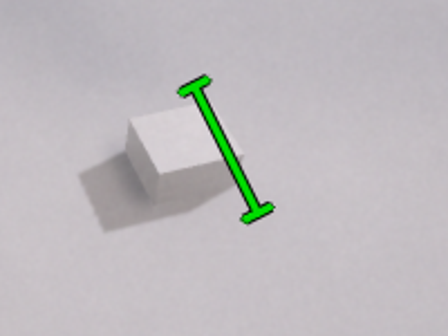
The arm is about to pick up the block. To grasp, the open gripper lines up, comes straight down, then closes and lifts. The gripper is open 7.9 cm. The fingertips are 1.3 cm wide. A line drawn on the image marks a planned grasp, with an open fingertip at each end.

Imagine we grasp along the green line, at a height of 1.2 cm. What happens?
It's held firmly, and lifts cleanly.
